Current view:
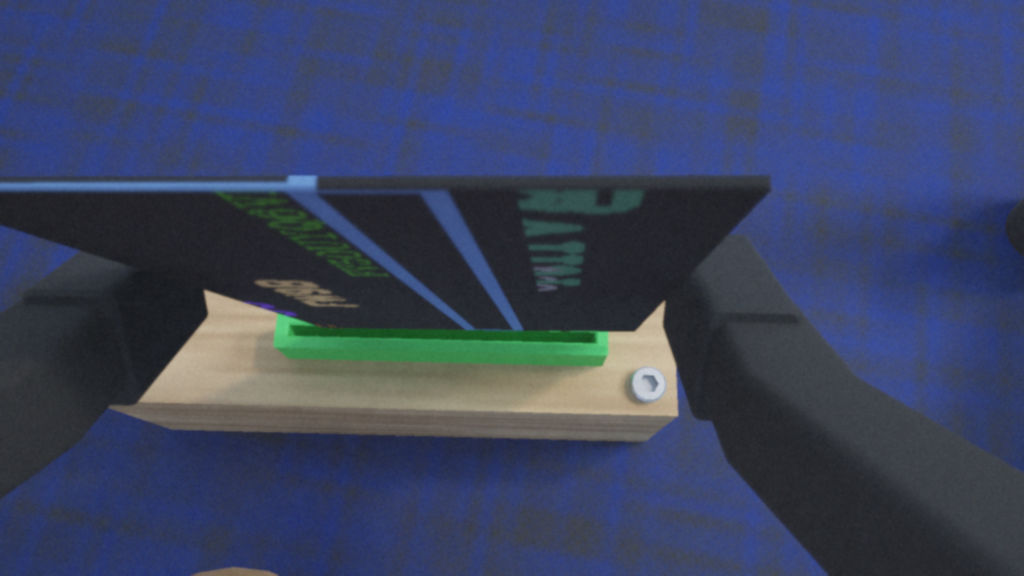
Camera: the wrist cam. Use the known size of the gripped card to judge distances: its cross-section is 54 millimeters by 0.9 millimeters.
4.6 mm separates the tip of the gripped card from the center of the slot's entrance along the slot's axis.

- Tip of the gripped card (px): (476, 327)
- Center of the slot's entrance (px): (441, 333)
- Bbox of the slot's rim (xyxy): [288, 324, 594, 343]
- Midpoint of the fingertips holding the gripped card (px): (433, 277)
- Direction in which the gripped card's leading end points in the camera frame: [0.07, 0.15, 0.99]
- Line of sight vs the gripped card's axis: 9°
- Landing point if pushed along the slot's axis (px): (478, 334)
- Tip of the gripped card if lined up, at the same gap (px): (439, 326)

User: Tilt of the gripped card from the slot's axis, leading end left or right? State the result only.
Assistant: Right

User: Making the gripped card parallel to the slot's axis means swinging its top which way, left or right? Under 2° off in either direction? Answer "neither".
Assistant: Right

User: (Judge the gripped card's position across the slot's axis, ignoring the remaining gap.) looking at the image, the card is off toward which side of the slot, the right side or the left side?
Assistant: the right side

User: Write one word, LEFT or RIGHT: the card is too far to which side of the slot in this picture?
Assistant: RIGHT

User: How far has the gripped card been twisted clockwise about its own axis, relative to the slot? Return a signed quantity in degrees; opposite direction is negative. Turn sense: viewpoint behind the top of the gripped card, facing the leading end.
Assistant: 0

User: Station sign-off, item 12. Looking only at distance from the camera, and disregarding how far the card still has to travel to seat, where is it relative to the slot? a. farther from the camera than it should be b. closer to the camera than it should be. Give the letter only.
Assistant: b

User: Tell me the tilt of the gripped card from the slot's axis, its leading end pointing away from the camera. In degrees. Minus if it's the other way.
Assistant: 9

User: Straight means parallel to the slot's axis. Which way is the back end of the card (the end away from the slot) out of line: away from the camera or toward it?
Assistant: Toward it
